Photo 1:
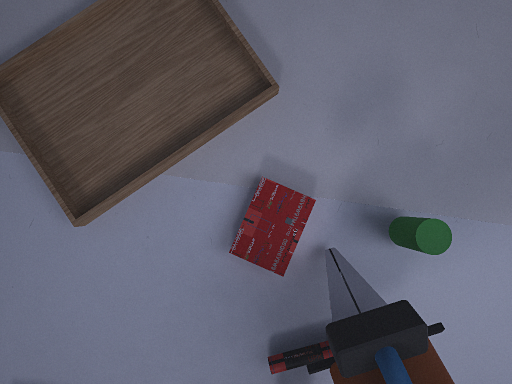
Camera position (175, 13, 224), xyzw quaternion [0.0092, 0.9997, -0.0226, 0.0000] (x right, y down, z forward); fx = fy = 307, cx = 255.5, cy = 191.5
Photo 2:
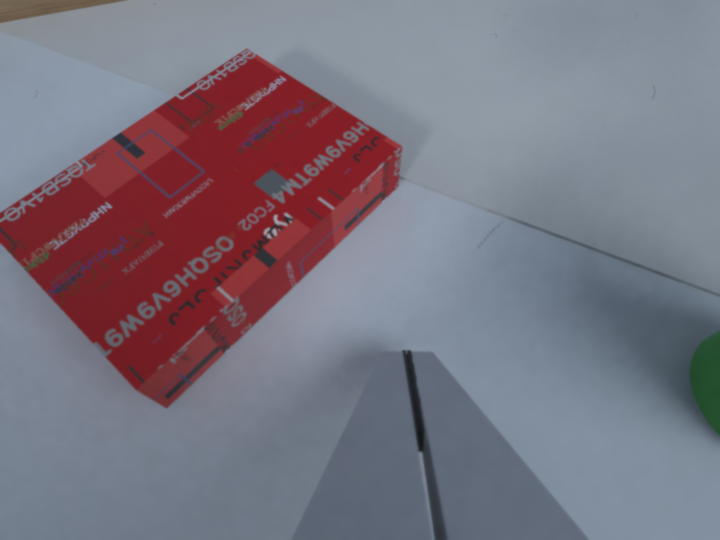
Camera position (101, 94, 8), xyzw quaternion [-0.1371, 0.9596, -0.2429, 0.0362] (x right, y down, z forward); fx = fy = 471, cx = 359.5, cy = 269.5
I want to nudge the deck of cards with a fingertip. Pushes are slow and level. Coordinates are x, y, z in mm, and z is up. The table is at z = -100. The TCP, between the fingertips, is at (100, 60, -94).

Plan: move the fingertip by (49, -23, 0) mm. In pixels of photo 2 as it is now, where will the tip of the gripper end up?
(242, 225)

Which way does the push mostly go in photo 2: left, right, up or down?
left

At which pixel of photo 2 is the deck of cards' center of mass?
(212, 203)

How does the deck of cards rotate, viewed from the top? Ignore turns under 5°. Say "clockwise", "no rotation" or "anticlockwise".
no rotation
